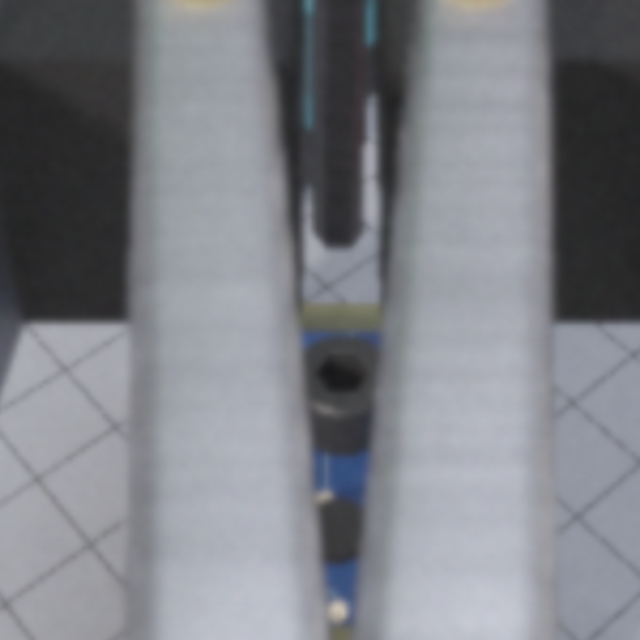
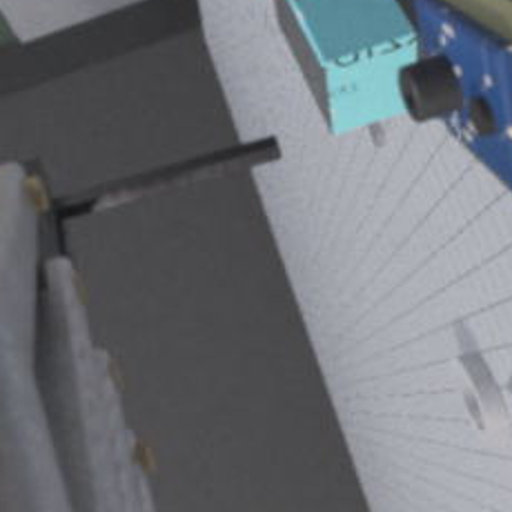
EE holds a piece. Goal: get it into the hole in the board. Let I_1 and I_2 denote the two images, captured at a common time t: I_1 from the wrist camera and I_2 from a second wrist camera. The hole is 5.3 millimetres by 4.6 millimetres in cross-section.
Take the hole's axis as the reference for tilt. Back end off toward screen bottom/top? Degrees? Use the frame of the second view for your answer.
Toward screen top, 2°
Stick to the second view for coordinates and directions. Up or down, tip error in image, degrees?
Down 2°
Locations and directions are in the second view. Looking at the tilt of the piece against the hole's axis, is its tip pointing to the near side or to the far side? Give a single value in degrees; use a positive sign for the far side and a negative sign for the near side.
-3
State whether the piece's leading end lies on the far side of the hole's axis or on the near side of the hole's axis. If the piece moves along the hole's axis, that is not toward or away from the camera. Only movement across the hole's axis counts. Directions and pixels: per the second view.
Near side
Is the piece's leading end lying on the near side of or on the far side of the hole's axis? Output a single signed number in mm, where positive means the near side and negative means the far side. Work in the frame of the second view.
2.0
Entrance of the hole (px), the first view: (342, 371)
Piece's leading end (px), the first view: (338, 235)
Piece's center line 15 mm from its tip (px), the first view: (339, 104)
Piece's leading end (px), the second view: (279, 146)
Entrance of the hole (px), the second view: (407, 95)
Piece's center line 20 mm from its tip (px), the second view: (160, 180)
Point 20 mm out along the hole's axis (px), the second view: (284, 135)
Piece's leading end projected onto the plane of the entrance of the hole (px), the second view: (413, 103)
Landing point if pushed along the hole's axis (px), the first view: (338, 392)
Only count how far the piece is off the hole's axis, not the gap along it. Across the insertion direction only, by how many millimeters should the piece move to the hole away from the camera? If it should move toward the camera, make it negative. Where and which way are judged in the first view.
+2.5 mm
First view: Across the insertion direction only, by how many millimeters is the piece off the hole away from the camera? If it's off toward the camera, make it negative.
-2.5 mm
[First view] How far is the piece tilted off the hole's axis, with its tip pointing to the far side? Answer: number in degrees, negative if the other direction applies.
-4
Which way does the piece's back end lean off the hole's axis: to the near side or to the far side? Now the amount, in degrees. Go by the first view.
4° to the far side
